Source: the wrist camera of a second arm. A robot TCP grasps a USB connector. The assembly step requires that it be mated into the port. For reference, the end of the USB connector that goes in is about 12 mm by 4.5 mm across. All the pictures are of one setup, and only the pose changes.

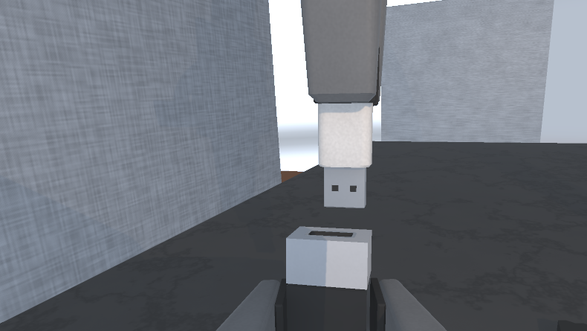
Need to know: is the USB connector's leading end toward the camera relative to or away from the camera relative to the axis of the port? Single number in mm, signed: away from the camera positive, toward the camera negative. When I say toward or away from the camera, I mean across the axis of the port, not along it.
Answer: 3.1
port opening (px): (330, 233)
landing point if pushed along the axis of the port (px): (344, 231)
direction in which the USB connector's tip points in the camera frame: [0.00, 0.99, 0.15]
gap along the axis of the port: 7.7 mm

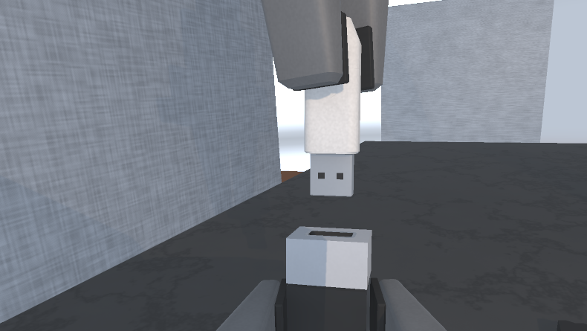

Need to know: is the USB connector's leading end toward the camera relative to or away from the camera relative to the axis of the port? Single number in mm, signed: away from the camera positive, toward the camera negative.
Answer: 0.0
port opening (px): (330, 233)
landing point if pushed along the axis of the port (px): (331, 233)
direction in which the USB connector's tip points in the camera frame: [-0.01, 0.99, 0.12]
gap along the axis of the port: 11.5 mm

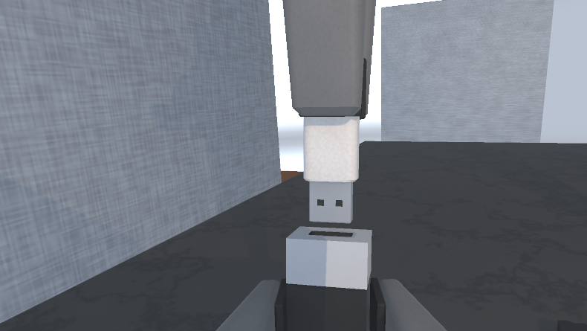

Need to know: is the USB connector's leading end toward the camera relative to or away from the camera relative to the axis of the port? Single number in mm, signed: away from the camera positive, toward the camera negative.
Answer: 0.0
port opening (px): (330, 233)
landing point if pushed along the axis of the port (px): (330, 233)
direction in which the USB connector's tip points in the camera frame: [-0.01, 0.99, 0.12]
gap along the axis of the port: 3.8 mm
